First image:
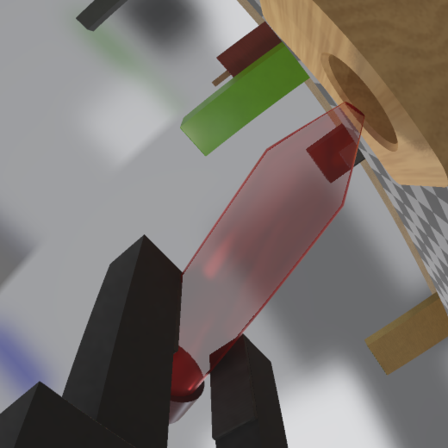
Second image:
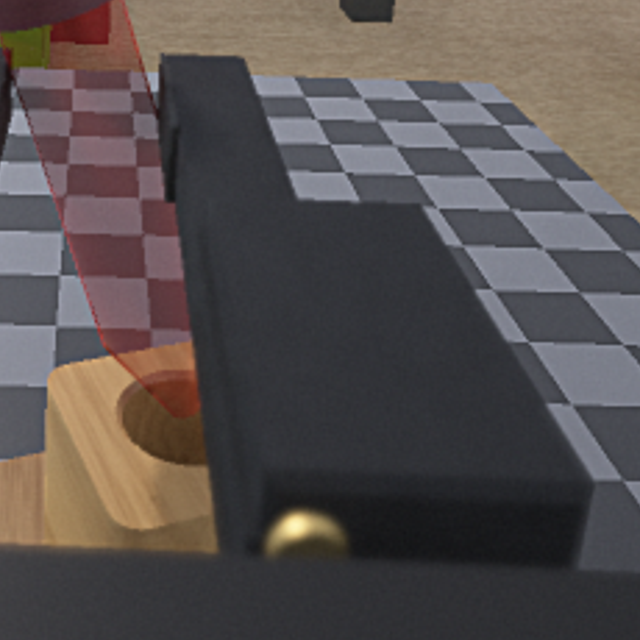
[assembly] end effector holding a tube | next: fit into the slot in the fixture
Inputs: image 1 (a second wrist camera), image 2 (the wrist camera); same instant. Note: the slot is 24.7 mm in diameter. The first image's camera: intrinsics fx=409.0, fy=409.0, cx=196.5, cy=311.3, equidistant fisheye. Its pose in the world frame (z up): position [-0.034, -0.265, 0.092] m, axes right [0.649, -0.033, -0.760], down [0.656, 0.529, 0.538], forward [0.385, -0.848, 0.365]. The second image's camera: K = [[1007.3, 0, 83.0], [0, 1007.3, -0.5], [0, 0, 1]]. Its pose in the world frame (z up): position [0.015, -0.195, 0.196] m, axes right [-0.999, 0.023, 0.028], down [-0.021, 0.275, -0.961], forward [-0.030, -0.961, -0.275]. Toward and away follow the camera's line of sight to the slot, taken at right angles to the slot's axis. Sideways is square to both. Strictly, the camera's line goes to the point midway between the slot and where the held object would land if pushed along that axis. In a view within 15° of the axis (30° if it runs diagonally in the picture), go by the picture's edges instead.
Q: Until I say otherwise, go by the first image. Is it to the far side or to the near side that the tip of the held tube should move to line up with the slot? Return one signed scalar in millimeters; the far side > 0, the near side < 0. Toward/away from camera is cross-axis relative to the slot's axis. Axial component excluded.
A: +0.4
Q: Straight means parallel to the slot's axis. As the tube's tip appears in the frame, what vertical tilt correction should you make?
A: Tip tilted down
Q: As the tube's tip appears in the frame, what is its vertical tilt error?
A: Tip tilted up
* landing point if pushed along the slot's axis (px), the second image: (184, 416)
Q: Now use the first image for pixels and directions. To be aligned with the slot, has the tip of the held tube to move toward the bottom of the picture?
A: no
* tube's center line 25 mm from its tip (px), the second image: (150, 297)
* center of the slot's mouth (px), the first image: (359, 102)
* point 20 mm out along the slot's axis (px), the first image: (289, 151)
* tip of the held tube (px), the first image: (354, 108)
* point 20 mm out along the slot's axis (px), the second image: (193, 322)
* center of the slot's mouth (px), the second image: (187, 414)
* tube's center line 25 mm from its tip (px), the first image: (292, 194)
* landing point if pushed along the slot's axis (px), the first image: (361, 104)
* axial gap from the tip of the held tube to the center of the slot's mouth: 1.9 mm
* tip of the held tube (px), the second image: (185, 408)
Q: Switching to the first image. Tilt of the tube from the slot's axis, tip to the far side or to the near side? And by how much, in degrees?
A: 4° to the near side
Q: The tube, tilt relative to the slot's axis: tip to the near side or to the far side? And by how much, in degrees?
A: 4° to the near side
